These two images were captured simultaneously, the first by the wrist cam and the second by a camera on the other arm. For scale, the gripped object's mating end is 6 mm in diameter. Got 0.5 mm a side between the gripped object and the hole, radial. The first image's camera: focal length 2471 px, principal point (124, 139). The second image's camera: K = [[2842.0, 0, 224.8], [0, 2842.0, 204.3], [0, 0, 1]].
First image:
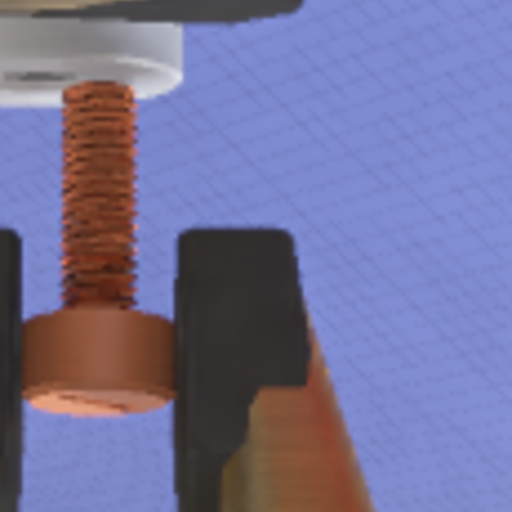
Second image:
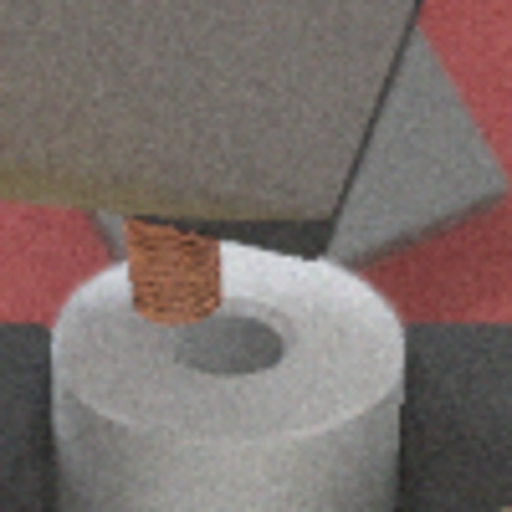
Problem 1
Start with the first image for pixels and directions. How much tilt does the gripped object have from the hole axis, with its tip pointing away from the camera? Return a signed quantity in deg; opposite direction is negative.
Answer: +8

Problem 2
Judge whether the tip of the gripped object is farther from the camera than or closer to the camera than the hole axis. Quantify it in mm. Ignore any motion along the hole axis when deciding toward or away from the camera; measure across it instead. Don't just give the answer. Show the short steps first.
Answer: The first image: tip at (99, 91), hole at (40, 82)
The second image: tip at (178, 298), hole at (228, 335)
Let g be the gap along the axis, d the offset away from the first image's camera, and s the offset to the right in the first image
s ≈ 4.5 mm
In the first image it looks 0.6 mm out along the axis: 0.98 g + 0.18 d = 0.6
In the second image it looks -3.2 mm across the axis (right is positive): 0.62 d - 0.78 s = -3.2
Solving: g = 0.5 mm, d = 0.5 mm
Answer: Farther, 0.5 mm
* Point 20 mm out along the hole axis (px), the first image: (39, 346)
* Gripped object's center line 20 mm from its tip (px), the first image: (98, 350)
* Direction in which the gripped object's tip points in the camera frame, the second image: [0.06, 0.79, 0.61]
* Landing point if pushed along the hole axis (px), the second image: (178, 305)
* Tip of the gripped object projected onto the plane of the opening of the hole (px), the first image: (99, 84)
